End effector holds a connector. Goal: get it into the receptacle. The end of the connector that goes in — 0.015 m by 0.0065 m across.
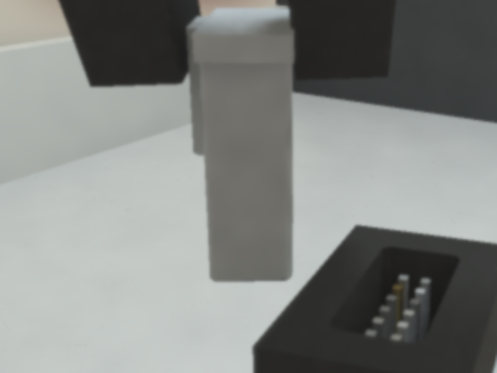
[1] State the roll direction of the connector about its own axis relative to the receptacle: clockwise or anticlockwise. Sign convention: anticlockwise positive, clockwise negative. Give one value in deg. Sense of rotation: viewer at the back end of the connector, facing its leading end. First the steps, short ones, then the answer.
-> Across its leading end, its midline runs from (218, 245) to (293, 244)
Matched to the receptacle, that would run from (222, 239) to (290, 249)
So it's rolled about 22° anticlockwise
Final answer: +22
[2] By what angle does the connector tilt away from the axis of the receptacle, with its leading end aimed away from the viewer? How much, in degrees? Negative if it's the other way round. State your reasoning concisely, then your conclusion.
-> Leading end at (255, 244)
10 mm back along its center line: (253, 135)
If it were straight, that would be at (253, 135)
The difference has a component of 0.0 px toward the viewer
At about 3.36 px/mm, that's 0.0 / 3.36 = 0.0 mm
Its back end leans asin(0.0 / 10) = 0° that way
Final answer: 0
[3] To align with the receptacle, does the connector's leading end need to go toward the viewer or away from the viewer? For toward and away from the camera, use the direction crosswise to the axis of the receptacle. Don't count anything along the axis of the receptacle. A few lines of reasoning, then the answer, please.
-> Leading end at (255, 244), receptacle at (400, 288)
Gap along the axis ≈ 0.9 mm
Pushed straight in, it lands at (256, 253)
Its miss has a component of 35.3 px away from the viewer
Scale that way ≈ 5.15 px/mm
Offset = 35.3 / 5.15 = 6.9 mm
Final answer: Toward
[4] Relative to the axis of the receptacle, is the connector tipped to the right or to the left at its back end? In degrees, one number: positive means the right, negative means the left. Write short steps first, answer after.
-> Leading end at (255, 244)
10 mm back along its center line: (253, 135)
If it were straight, that would be at (253, 135)
The difference has a component of 0.2 px to the right
At about 12.0 px/mm, that's 0.2 / 12.0 = 0.0 mm
Its back end leans asin(0.0 / 10) = 0° that way
Final answer: 0
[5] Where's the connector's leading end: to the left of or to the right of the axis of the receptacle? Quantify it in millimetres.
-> 12.2 mm left
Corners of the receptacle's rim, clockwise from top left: (384, 245), (462, 256), (422, 344), (325, 327)
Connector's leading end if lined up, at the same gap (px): (401, 278)
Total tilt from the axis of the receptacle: 0°
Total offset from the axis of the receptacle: 14.0 mm
